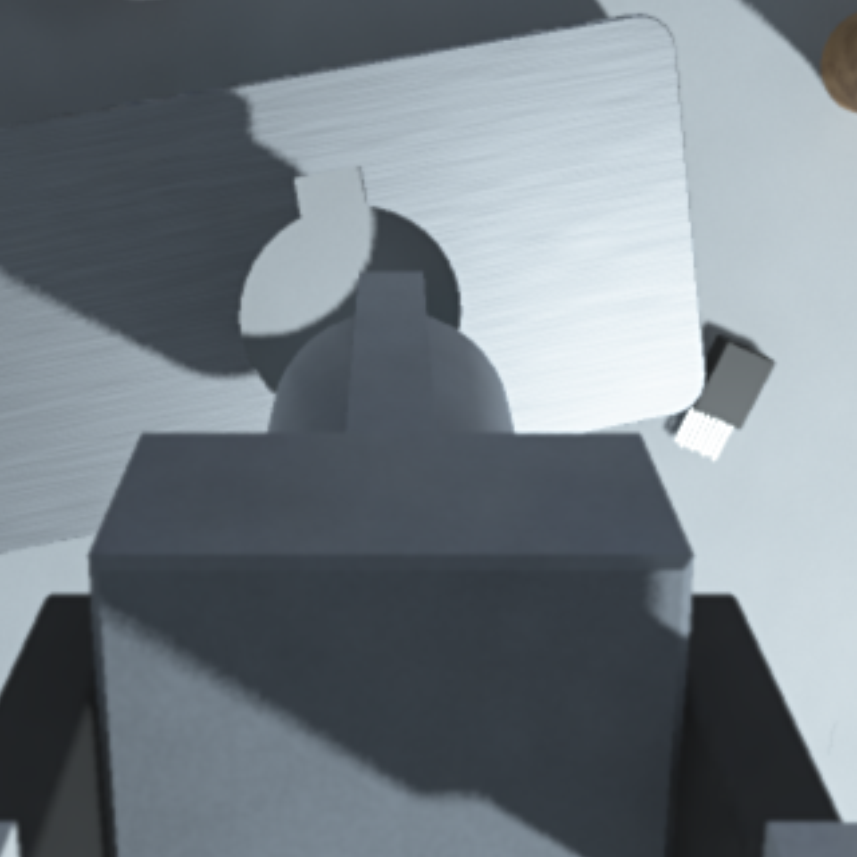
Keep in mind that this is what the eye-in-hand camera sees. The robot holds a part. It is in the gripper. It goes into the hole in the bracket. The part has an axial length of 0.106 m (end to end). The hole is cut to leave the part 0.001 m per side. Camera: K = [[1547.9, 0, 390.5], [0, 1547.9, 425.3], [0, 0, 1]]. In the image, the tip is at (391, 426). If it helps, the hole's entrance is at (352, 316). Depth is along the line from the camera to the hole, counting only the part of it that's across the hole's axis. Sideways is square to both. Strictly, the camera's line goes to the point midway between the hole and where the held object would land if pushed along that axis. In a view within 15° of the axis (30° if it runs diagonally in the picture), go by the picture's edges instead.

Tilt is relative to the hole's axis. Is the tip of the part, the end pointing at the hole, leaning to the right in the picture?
Yes

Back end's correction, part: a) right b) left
a

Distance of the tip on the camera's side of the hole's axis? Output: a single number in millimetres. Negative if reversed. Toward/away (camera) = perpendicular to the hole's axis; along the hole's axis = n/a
-8

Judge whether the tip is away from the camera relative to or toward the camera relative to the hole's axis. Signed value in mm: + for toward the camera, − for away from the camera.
-8

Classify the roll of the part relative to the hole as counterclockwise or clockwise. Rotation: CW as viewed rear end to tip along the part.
Clockwise

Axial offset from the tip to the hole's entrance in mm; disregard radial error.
35 mm

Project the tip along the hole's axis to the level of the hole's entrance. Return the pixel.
(357, 364)
